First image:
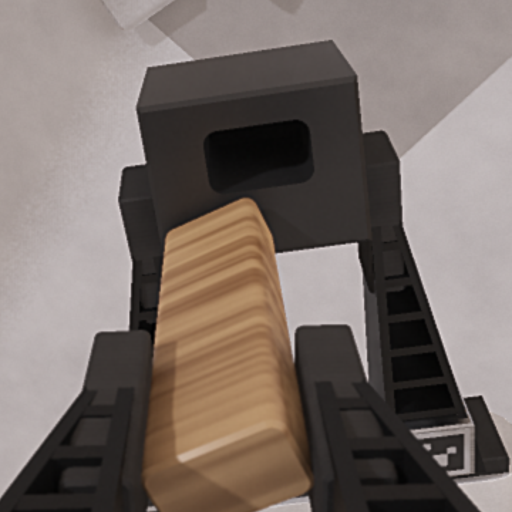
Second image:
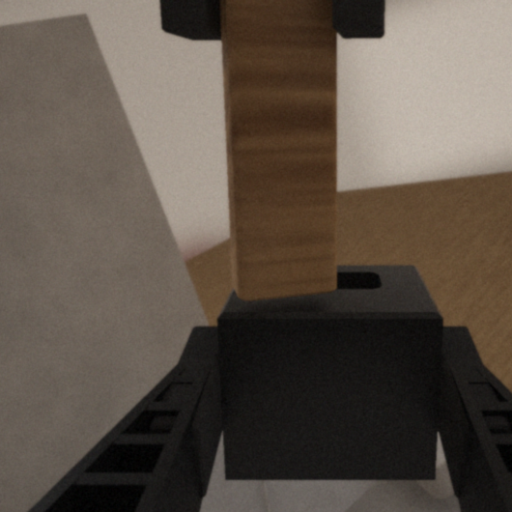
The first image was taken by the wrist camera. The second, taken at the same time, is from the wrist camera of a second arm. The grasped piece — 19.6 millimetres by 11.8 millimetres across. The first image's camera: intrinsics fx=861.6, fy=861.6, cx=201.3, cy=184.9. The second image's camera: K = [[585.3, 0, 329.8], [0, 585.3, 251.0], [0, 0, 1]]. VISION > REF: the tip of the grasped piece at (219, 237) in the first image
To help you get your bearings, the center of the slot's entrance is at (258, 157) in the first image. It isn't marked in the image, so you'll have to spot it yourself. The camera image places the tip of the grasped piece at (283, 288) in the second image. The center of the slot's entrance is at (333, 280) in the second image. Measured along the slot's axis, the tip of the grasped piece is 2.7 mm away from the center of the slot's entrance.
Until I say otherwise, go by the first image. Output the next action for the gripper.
Roll the grasped piece 17° clockwise, as seen from its tail end. Move the grasped piece 9.4 mm to the right and 15.3 mm toward the viewer. Then guide it straight in.
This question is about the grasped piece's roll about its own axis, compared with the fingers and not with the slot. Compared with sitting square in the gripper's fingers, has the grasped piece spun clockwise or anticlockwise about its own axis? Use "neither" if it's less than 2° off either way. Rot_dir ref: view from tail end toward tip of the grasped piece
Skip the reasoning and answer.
Anticlockwise
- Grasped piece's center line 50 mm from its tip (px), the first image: (223, 376)
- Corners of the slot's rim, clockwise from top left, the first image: (201, 133), (308, 117), (315, 181), (211, 195)
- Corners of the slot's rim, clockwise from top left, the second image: (289, 271), (378, 271), (383, 289), (285, 289)
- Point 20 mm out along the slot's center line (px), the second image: (334, 192)
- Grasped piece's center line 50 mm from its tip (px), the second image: (278, 23)
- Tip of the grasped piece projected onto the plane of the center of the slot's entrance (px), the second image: (284, 301)
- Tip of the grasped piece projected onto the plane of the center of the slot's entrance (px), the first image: (218, 232)
